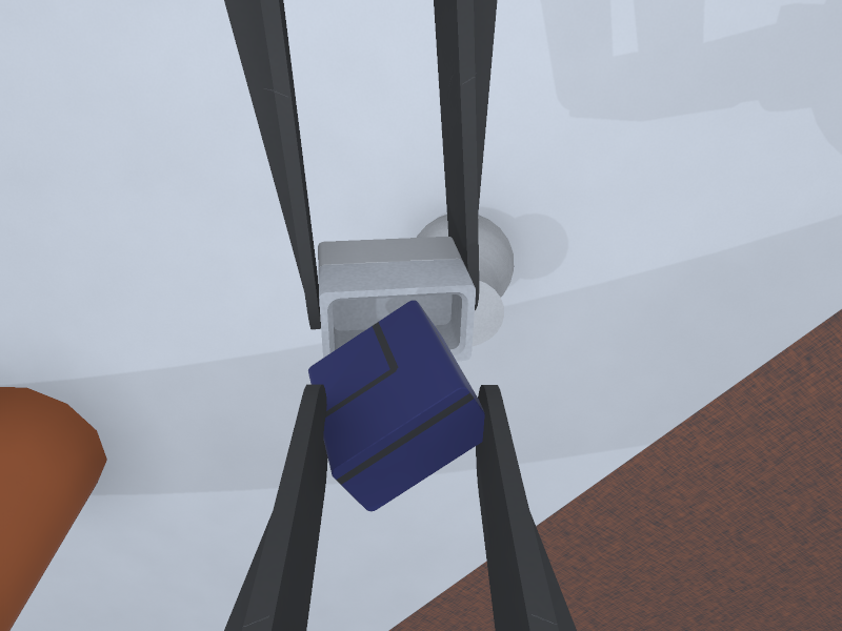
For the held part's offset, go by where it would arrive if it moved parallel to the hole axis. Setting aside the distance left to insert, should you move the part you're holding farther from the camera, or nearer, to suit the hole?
Nearer

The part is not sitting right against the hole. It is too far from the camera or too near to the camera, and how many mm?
Too far from the camera, by 2 mm.

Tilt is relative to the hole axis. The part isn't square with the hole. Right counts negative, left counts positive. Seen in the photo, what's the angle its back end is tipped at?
-7°

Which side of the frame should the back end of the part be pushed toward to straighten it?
Left

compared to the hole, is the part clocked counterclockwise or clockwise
counterclockwise

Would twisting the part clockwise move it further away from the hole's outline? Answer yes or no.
No

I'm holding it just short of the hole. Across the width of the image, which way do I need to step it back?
To the right.

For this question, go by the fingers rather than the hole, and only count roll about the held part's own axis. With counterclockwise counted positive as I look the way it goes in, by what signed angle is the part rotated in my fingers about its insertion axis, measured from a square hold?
31°

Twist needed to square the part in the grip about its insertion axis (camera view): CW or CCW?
CW

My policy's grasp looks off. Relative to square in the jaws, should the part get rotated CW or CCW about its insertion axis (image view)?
CW
